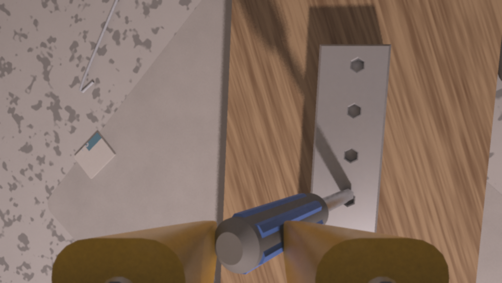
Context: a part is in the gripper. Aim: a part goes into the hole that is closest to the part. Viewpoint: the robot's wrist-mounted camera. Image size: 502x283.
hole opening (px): (347, 199)
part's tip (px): (348, 194)
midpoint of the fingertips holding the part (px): (250, 238)
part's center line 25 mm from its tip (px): (332, 201)
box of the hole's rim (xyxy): [341, 193, 354, 205]
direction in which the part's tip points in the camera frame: [0.51, 0.00, 0.86]
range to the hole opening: 19.2 cm

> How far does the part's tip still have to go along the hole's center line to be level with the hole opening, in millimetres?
Unclear from nearly end-on: roughly 0 to 9 mm. A look from the side would help.
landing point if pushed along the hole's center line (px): (348, 193)
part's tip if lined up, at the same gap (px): (348, 200)
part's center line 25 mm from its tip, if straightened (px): (349, 206)

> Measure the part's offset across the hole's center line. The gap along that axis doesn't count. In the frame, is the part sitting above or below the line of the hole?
Above

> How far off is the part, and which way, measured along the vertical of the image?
3 mm toward the top

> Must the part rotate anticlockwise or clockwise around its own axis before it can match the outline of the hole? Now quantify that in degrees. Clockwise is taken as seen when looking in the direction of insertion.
2° clockwise

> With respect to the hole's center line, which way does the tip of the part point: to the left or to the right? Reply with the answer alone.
right

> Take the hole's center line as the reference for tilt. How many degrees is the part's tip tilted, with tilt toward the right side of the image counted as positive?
17°

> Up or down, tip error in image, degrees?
Down 4°

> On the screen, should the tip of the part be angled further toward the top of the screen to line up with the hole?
Yes
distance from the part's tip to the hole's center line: 3 mm
